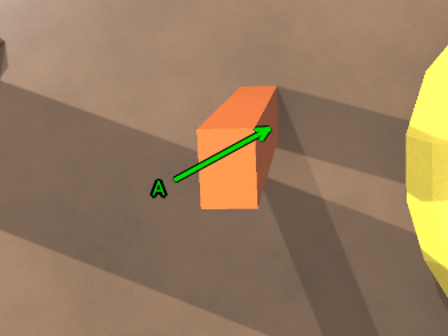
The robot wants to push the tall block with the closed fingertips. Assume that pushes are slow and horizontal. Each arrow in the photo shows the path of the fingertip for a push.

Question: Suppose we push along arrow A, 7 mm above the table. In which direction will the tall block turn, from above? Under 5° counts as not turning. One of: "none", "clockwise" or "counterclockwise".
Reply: counterclockwise
